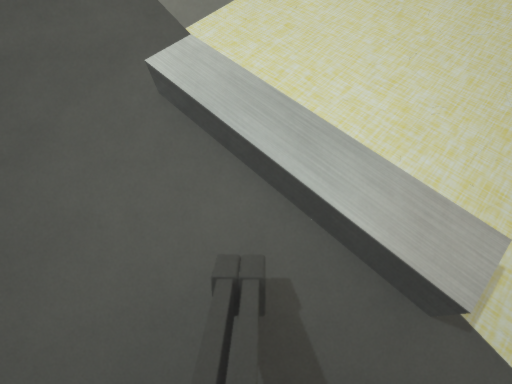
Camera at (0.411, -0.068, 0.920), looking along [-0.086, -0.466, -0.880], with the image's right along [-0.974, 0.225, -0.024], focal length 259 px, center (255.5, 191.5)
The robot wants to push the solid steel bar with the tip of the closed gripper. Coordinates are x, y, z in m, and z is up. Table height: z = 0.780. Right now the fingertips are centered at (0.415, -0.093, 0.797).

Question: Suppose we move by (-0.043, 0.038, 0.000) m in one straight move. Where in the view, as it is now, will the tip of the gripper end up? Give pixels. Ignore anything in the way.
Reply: (362, 340)

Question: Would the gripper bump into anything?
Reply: No.

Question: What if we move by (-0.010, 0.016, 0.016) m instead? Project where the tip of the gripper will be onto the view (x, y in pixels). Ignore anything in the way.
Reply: (272, 301)

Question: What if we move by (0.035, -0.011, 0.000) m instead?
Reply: (164, 266)

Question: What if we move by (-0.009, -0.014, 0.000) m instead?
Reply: (254, 240)
